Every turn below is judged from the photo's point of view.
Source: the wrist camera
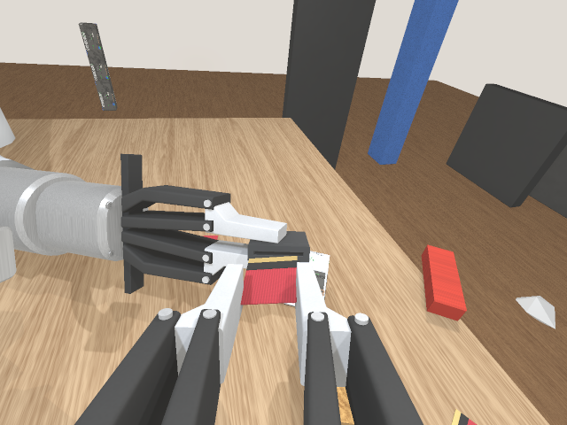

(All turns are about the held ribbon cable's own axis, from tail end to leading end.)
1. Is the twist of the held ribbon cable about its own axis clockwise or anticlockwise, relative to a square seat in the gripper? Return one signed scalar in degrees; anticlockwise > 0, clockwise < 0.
8
